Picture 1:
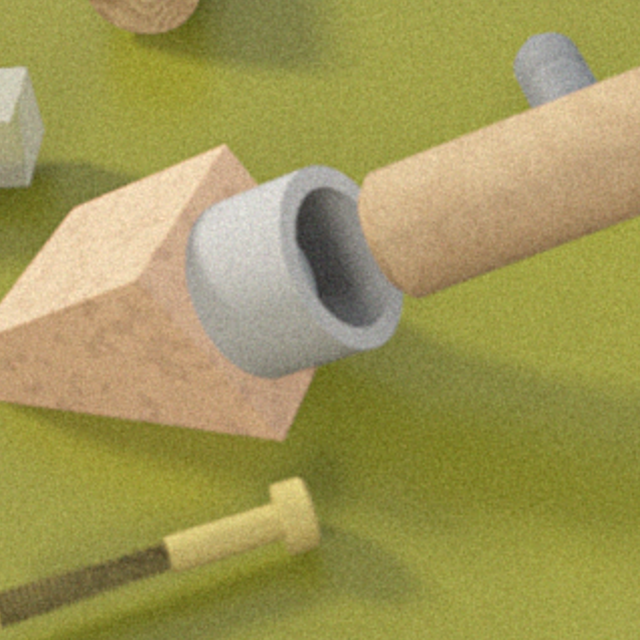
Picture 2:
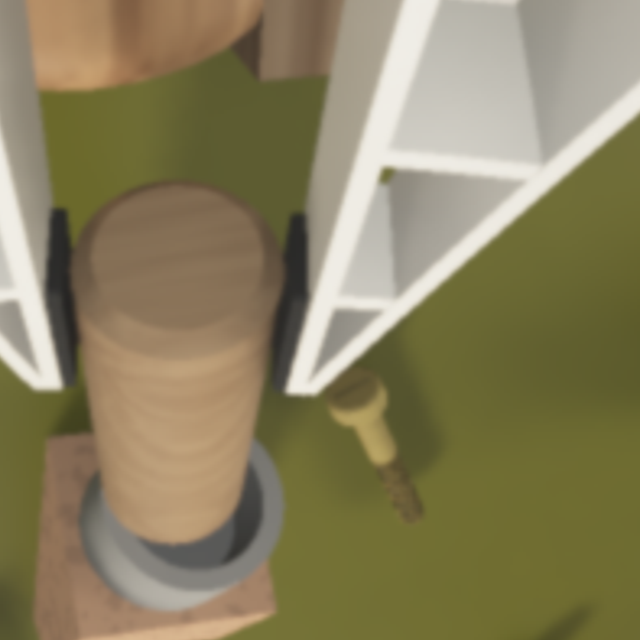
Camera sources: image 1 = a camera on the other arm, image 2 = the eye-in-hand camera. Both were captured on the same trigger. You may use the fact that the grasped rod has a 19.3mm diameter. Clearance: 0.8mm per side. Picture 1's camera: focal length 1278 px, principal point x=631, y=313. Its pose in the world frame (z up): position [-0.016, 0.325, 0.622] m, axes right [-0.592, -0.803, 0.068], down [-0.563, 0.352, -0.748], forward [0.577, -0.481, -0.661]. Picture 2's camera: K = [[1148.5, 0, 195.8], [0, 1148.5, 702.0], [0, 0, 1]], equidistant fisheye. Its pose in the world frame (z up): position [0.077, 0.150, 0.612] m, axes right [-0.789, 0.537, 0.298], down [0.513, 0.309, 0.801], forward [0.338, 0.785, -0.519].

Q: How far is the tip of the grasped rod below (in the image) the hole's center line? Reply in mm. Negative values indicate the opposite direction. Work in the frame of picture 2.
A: -1.1
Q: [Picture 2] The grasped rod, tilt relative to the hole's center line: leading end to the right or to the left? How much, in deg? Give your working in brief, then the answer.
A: Leading end at x=172, y=480
50 mm back along its center line: x=176, y=310
If it were straight, that would be at x=309, y=349
The difference has a component of 127.5 px to the left
At about 9.8 px/mm, that's 127.5 / 9.8 = 13.0 mm
Its tail end leans asin(13.0 / 50) = 15° that way, so its leading end points to the right
So: 15° right
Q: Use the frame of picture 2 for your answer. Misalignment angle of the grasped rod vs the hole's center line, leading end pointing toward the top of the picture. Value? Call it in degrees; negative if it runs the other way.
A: -4
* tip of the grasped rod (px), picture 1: x=383, y=240
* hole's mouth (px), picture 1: x=344, y=257
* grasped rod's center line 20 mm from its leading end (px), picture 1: x=511, y=191
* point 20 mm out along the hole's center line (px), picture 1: x=461, y=214
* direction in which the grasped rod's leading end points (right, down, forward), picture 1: [-0.93, 0.34, 0.13]
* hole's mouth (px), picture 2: x=194, y=498
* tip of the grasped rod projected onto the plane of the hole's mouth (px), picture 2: x=164, y=488
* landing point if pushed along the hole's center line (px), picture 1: x=360, y=249
